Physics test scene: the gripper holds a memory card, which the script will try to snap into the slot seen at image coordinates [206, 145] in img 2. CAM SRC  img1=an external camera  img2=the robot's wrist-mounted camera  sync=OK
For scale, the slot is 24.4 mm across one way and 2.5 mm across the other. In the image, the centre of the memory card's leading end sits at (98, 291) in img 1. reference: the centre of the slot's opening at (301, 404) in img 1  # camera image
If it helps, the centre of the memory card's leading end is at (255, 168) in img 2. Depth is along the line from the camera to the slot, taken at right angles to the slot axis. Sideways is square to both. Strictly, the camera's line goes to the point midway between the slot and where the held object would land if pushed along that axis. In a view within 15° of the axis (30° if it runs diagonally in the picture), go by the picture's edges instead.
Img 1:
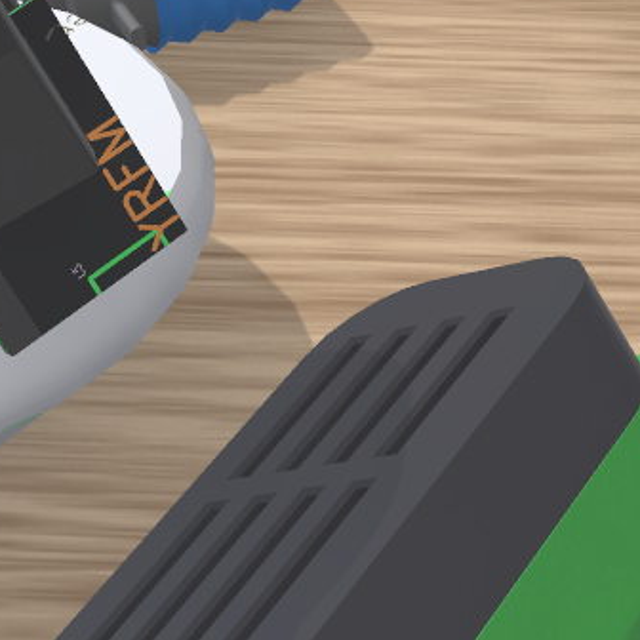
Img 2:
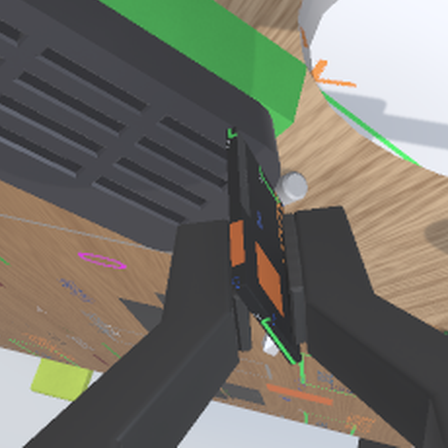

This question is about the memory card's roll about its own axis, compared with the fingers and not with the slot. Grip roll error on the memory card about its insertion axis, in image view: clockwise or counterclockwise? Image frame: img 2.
counterclockwise

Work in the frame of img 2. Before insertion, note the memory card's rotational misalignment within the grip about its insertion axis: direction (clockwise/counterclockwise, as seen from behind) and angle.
Counterclockwise, 18°

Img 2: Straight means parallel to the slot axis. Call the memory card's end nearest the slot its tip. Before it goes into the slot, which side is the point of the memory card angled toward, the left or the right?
It's angled toward the right.

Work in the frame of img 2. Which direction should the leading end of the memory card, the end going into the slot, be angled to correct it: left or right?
left

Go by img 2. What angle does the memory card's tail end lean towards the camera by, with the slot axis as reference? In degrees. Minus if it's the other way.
-1

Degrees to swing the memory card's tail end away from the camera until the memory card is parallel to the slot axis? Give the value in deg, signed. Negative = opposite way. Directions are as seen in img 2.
-1

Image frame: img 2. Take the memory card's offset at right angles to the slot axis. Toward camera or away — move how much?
13 mm away from the camera.

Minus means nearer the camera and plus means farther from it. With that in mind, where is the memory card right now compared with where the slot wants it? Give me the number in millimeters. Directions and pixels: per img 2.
-13 mm

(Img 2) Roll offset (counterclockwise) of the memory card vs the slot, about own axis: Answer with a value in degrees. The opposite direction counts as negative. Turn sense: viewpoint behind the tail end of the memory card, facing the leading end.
-25

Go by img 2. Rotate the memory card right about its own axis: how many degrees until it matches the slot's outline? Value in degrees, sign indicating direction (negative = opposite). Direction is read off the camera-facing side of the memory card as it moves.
-25
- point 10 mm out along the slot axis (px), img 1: (255, 333)
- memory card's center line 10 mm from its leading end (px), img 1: (52, 219)
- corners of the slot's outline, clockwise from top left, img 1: (351, 340), (366, 337), (249, 473), (233, 475)
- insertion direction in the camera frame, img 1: [0.45, 0.83, 0.34]
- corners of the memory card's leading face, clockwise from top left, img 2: (225, 129), (236, 125), (283, 203), (273, 207)
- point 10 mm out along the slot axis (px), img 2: (208, 179)
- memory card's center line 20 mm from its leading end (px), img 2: (263, 259)
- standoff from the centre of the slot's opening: 21 mm
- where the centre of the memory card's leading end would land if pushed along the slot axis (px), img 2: (245, 96)
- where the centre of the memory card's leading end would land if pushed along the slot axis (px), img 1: (194, 435)

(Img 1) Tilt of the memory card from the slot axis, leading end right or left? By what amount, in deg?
1 degree left
